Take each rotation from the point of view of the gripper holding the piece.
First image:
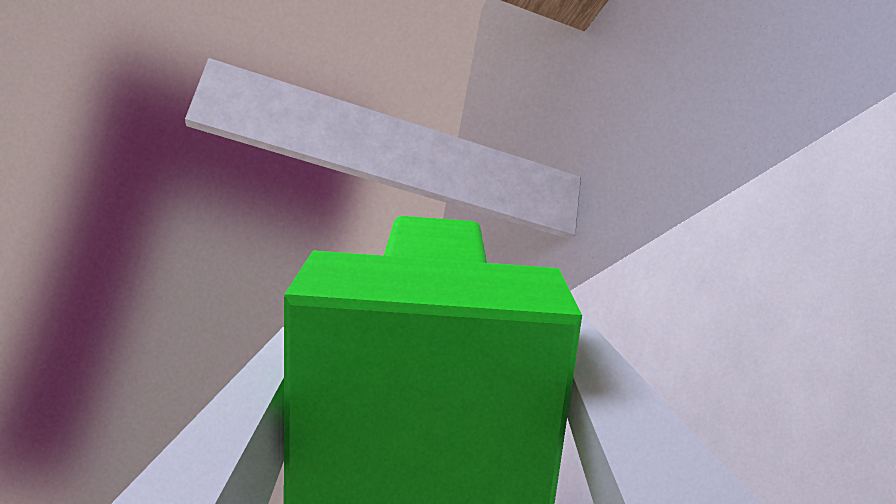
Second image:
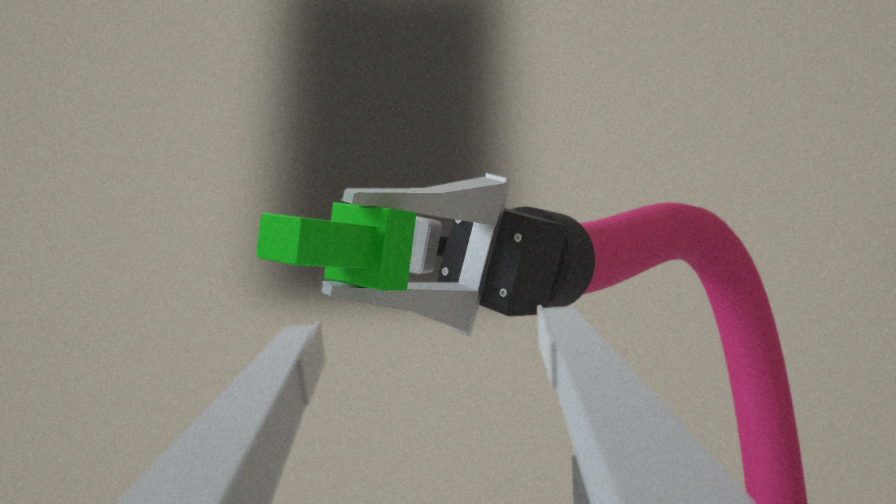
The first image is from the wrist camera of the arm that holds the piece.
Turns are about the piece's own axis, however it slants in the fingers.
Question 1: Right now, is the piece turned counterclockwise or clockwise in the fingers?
clockwise
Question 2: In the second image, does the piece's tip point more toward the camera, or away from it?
toward
